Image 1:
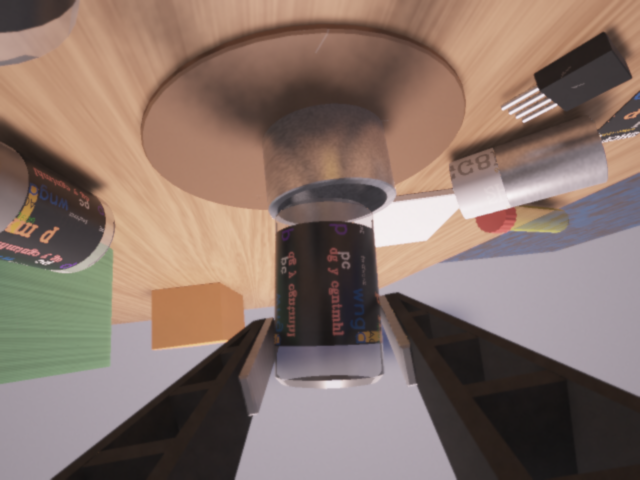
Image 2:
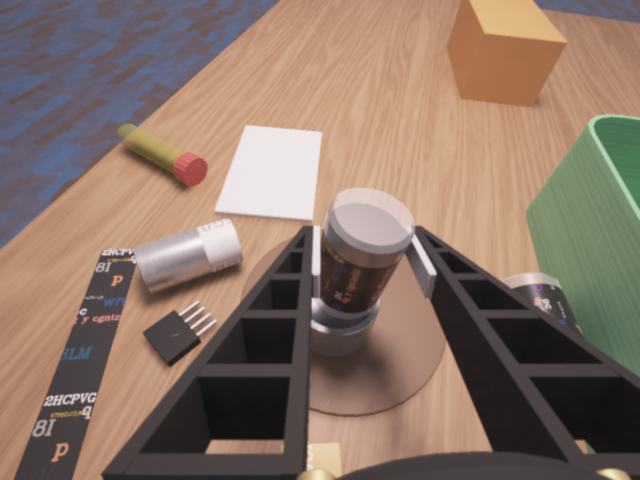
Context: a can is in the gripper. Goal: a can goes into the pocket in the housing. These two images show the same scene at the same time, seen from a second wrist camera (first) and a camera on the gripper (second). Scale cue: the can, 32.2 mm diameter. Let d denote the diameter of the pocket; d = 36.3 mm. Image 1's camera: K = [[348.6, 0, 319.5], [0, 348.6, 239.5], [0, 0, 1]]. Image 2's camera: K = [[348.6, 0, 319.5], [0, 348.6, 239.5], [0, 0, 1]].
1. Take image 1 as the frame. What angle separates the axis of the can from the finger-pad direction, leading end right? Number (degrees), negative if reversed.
9
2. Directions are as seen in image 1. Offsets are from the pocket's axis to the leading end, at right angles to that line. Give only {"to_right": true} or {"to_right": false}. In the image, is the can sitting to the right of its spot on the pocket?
{"to_right": false}
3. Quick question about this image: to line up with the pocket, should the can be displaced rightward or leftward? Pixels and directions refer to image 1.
It should be displaced rightward.
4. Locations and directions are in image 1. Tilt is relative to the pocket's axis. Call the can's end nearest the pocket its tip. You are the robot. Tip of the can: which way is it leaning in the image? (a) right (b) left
a
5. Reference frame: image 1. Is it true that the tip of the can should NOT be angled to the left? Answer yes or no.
no
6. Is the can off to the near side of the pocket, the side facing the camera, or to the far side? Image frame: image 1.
far
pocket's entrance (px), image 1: (332, 207)
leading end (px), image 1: (324, 213)
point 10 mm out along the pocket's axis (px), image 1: (336, 236)
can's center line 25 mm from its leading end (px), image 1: (326, 289)
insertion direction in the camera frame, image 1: [-0.13, -0.96, 0.26]
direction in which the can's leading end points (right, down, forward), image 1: [-0.03, -0.97, 0.26]
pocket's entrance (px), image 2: (336, 293)
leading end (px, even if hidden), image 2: (343, 290)
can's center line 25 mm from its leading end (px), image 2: (355, 258)
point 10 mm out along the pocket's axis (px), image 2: (338, 281)
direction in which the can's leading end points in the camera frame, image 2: [-0.16, 0.63, 0.76]
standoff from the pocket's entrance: 1.5 mm
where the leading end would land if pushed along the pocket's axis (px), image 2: (343, 291)
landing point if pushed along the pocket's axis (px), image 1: (323, 209)
